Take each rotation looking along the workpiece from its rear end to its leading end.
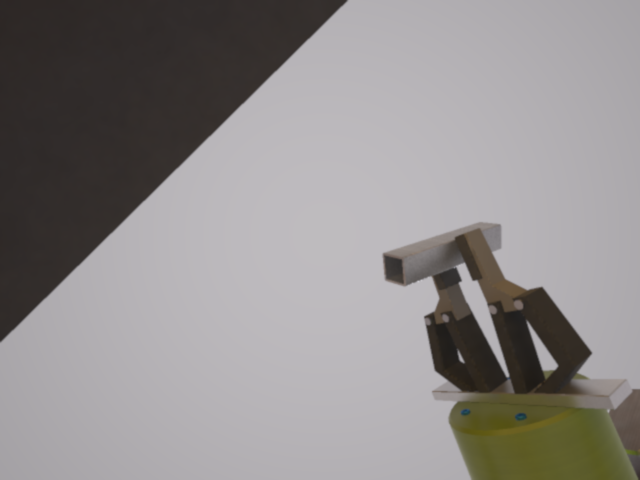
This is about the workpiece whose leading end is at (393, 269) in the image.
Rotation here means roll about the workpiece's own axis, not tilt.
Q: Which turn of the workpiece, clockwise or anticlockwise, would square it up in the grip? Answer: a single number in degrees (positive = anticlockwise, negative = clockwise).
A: -25

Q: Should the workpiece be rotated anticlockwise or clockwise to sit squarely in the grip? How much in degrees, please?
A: 25° clockwise
